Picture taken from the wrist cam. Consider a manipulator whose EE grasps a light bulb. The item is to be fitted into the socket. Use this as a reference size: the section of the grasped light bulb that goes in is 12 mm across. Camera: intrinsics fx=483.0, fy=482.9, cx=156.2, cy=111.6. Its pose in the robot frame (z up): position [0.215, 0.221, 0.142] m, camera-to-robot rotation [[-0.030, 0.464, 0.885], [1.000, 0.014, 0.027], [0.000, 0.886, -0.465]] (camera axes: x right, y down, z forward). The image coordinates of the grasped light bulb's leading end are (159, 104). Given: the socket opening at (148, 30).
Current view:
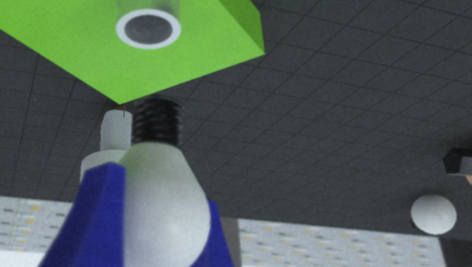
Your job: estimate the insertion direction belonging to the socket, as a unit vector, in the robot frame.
[0.00, 0.00, -1.00]

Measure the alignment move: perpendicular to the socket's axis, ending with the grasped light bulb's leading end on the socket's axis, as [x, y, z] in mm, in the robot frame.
[-0.9, -2.9, 0.0]

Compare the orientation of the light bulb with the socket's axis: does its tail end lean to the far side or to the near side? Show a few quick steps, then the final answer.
Leading end at (159, 104)
30 mm back along its center line: (148, 231)
If it were straight, that would be at (160, 229)
The difference has a component of 2.7 px to the far side
At about 1.17 px/mm, that's 2.7 / 1.17 = 2.3 mm
Its tail end leans asin(2.3 / 30) = 4° that way, so its leading end points to the near side
=> Far side

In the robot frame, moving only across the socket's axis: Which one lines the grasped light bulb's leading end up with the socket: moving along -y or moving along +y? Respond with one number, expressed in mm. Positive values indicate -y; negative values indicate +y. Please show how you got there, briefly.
Move right ≈ -2.8 mm, along [-0.02, 1.00, 0.00]
Move to the far side ≈ -0.9 mm, along [1.00, 0.02, 0.00]
y: -2.8 × 1.0 + -0.9 × 0.02 = -2.8 mm
=> 2.8

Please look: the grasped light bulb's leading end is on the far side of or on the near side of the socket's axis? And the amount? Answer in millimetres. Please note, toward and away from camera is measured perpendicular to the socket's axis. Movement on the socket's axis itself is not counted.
Far side, 0.9 mm

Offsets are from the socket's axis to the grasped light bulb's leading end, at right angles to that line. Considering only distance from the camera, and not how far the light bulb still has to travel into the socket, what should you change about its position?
Move it closer to the camera

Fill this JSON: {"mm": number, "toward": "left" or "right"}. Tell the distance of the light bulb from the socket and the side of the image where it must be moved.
{"mm": 2.8, "toward": "left"}

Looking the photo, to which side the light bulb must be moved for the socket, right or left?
Left
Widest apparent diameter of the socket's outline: 49 px
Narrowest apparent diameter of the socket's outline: 30 px
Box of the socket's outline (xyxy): [124, 14, 172, 44]
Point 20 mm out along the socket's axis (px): (147, 97)
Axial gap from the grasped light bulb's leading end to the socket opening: 21.2 mm
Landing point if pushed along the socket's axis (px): (159, 32)
